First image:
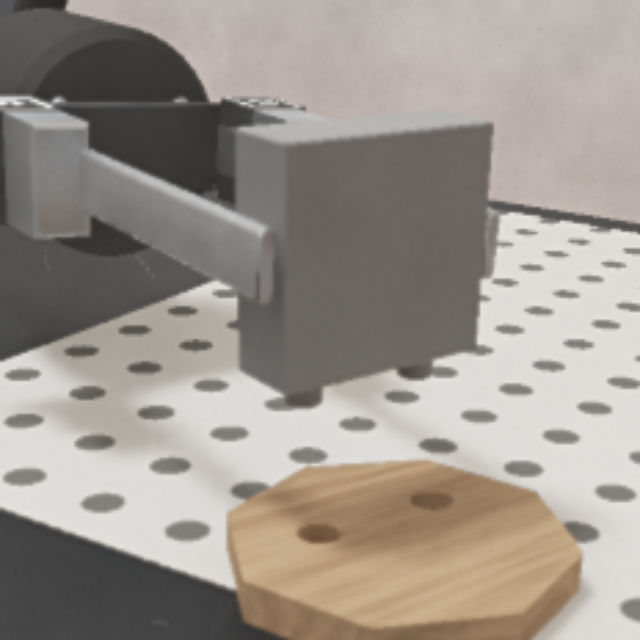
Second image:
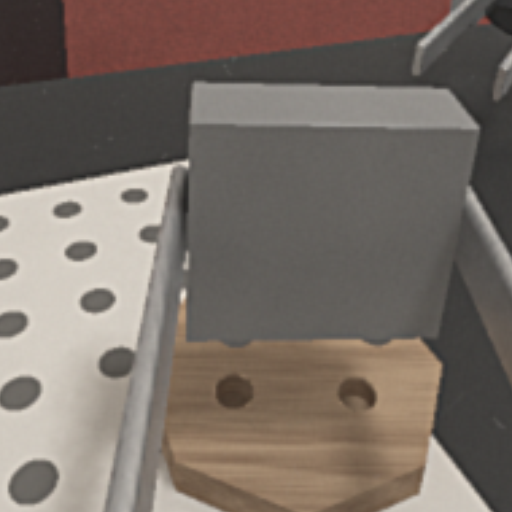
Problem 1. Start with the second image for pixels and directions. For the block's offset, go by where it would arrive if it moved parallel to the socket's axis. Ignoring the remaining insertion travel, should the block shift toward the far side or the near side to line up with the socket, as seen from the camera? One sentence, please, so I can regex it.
It should shift toward the far side.

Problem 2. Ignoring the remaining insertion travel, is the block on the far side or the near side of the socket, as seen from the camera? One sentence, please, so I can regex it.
It is on the near side.

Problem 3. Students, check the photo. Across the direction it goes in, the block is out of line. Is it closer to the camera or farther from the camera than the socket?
Closer

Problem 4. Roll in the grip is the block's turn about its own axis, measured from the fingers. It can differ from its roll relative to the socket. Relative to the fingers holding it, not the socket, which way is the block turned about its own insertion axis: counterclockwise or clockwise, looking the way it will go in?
Counterclockwise

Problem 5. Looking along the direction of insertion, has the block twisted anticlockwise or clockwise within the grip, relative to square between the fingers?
anticlockwise

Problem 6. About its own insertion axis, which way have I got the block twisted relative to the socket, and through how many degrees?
Counterclockwise, through 3 degrees.

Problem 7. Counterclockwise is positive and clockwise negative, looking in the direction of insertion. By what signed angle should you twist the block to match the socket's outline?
-3°
